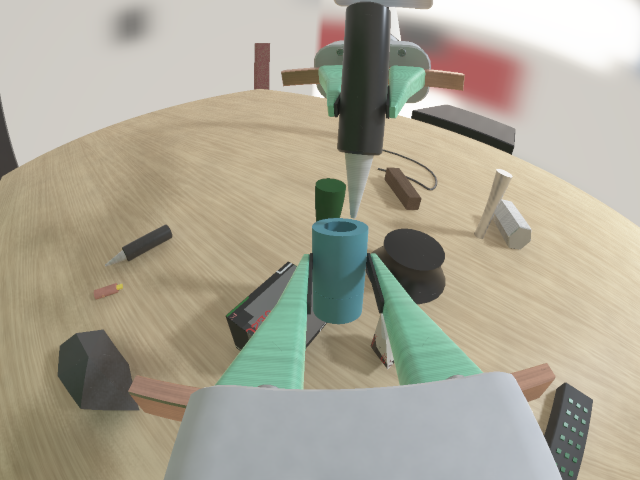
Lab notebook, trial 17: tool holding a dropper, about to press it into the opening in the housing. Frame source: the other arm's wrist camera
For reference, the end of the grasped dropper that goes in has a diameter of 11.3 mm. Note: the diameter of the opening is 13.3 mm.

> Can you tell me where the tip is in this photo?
(353, 217)

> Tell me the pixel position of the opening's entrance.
(340, 226)

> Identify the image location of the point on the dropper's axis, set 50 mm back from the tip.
(364, 90)

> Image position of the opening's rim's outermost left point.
(323, 225)

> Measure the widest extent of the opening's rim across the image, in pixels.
34 px

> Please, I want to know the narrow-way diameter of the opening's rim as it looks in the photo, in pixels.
11 px

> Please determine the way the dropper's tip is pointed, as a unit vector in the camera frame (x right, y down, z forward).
[-0.06, 0.92, 0.38]

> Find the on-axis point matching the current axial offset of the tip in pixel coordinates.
(340, 219)

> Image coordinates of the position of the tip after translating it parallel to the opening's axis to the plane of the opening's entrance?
(352, 224)

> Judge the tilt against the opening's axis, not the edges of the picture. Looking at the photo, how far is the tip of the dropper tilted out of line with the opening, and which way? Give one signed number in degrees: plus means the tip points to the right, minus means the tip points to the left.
-4°

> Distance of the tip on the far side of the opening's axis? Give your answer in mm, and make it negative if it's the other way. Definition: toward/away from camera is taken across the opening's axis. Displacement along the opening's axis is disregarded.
3

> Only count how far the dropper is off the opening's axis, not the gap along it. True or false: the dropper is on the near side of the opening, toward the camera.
False

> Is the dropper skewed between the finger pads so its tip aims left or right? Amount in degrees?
Left, 4 degrees
